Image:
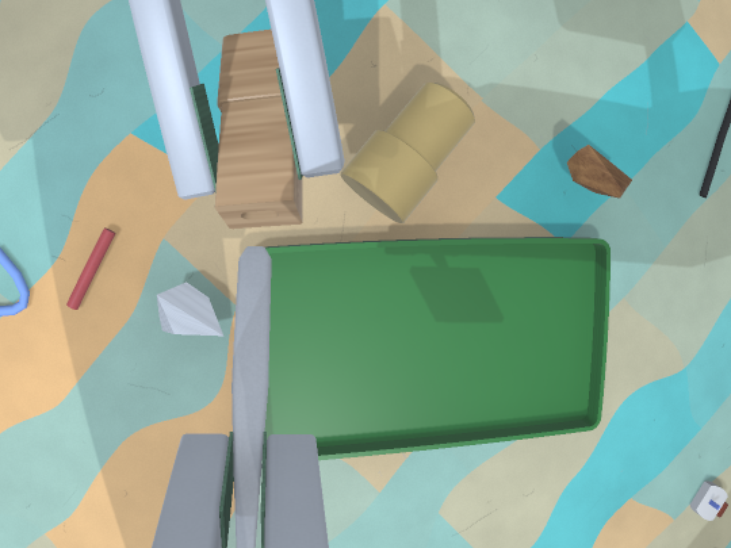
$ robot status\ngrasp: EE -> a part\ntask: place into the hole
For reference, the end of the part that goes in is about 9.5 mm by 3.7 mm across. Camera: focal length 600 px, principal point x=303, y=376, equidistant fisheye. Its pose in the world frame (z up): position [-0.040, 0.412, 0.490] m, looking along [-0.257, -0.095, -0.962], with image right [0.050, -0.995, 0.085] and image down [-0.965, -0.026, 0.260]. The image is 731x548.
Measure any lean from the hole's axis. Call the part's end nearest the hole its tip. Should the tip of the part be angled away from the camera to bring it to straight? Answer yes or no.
no

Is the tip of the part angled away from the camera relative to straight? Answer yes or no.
yes

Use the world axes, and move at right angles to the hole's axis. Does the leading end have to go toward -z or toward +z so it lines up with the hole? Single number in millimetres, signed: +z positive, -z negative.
1.1

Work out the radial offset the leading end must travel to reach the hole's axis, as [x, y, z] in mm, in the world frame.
[0.5, -0.9, 1.1]

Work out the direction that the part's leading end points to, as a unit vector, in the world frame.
[0.77, -0.01, -0.63]

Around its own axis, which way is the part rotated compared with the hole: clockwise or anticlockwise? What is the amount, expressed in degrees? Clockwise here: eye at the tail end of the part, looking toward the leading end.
Clockwise, 12 degrees

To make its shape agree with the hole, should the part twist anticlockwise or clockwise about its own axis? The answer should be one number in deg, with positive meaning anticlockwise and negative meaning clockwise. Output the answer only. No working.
12

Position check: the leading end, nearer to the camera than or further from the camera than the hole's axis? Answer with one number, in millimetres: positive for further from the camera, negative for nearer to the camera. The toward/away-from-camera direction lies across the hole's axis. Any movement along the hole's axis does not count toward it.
1.1

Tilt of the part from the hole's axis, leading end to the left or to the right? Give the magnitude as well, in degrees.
Right, 1 degree

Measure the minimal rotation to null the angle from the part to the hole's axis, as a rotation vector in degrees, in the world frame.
[1, -15, 1]

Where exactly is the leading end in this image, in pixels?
x=255, y=248

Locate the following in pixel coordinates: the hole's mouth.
x=259, y=215

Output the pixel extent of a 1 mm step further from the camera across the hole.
1.4

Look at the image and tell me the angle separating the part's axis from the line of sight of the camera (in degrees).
53 degrees

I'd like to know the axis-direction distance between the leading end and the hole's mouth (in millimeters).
10.3 mm

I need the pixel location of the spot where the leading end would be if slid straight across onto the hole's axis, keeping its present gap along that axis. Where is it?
x=258, y=247

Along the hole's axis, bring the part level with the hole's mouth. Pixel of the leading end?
x=256, y=216
